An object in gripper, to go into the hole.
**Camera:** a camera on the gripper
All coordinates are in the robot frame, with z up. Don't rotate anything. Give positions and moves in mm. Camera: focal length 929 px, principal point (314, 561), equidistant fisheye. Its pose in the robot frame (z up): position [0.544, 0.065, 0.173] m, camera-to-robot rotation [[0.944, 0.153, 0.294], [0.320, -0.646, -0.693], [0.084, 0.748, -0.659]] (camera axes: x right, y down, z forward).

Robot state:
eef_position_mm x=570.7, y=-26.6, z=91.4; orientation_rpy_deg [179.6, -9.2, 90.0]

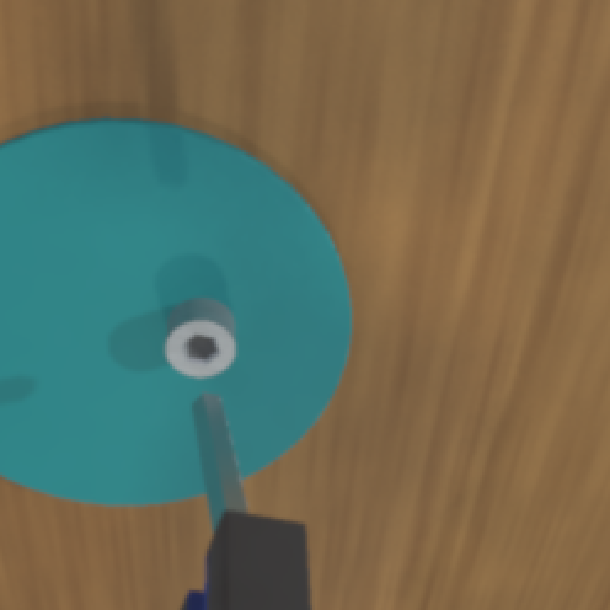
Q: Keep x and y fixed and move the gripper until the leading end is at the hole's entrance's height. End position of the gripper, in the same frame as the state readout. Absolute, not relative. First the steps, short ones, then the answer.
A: Now at x=570.7, y=-26.6, z=91.4
Move by x=0.0, y=0.0, z=-19.4
x: 570.7 + 0.0 = 570.7
y: -26.6 + 0.0 = -26.6
z: 91.4 - 19.4 = 72.0
So: x=570.7, y=-26.6, z=72.0
